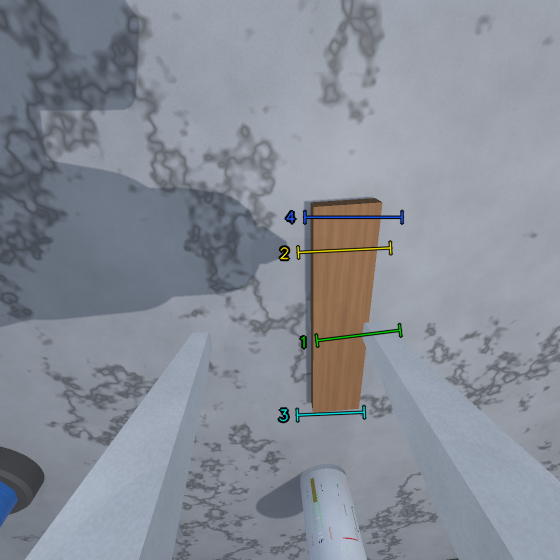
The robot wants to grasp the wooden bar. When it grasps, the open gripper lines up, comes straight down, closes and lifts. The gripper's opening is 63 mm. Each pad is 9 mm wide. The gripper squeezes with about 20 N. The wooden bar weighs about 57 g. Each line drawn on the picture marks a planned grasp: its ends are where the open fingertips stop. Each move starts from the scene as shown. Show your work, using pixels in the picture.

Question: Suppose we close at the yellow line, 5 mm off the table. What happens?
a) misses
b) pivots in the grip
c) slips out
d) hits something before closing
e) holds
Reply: Open fingertips: [298, 252] and [390, 247]
Way in: clear.
The fingers overlap it by 8 mm from their tips.
Width at the pads: 41 mm
Once gripped, the pads press on it head-on.
Weight: about 57 g
Center of mass: [338, 323], 60 mm horizontally from the middle of where it's gripped
The pads can hold that.
Answer: e

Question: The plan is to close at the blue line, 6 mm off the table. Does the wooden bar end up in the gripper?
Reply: Open fingertips: [304, 217] and [402, 217]
Way in: clear.
The fingers overlap it by 7 mm from their tips.
Width at the pads: 41 mm
Once gripped, the pads press on it head-on.
Weight: about 57 g
Center of mass: [338, 323], 82 mm horizontally from the middle of where it's gripped
The pads can hold that.
Answer: Yes.
